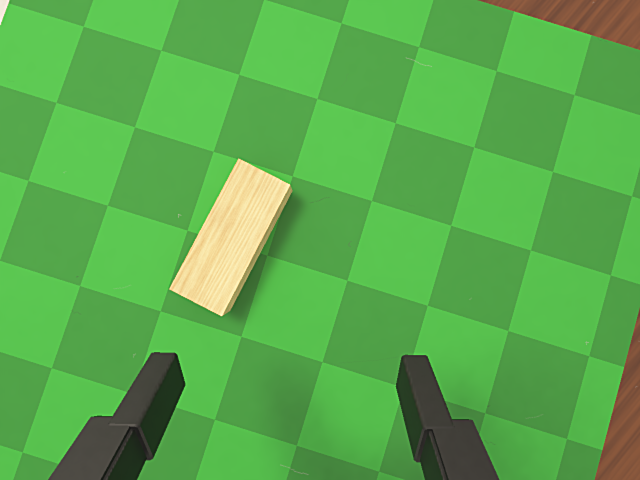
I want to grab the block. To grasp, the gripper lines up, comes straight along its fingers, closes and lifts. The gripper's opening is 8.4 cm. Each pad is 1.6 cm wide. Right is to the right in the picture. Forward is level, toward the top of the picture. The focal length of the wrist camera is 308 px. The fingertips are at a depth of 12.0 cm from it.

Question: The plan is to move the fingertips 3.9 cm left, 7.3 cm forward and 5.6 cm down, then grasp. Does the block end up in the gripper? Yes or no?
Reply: No

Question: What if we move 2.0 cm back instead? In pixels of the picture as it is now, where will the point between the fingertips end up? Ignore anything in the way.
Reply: (290, 422)

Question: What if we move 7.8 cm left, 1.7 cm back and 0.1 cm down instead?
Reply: (91, 413)
